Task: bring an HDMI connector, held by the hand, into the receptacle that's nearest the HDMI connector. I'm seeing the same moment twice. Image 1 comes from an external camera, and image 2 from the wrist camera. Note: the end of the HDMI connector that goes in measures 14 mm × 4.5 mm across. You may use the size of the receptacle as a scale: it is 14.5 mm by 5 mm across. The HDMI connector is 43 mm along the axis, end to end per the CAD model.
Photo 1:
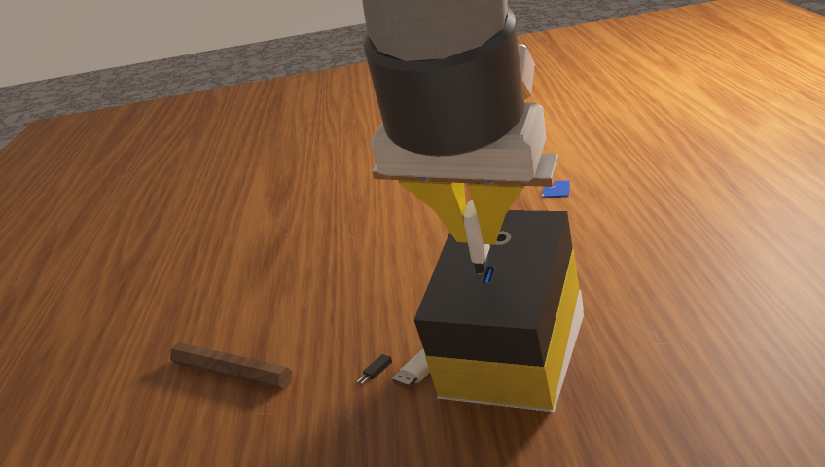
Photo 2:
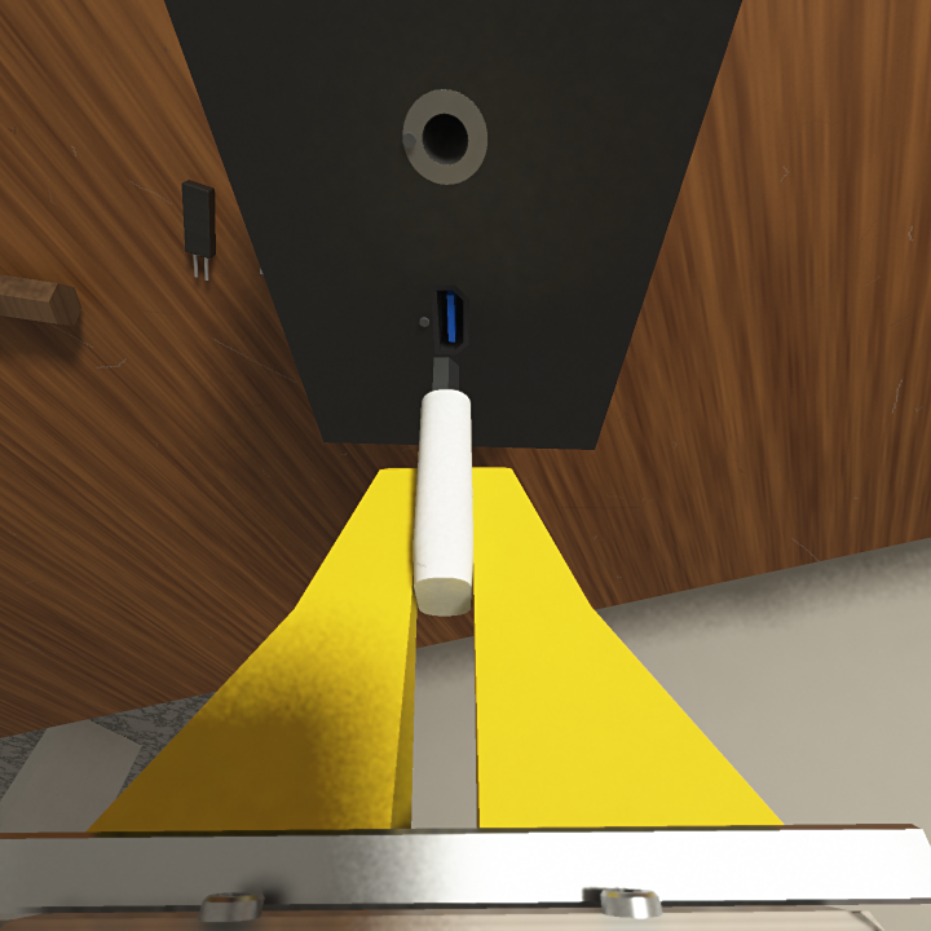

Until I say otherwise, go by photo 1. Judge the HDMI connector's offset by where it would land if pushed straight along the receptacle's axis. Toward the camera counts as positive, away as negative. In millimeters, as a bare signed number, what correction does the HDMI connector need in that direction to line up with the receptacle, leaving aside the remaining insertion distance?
-5
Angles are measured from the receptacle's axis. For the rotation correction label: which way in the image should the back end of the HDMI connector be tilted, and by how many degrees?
Left, 2°
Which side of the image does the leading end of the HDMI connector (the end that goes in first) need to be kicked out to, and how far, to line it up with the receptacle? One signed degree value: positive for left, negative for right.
-2°
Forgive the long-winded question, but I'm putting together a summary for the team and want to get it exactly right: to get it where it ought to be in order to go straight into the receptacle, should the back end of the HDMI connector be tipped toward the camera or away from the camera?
Away
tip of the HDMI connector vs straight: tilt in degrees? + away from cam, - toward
+2°
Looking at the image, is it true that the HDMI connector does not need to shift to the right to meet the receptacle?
No
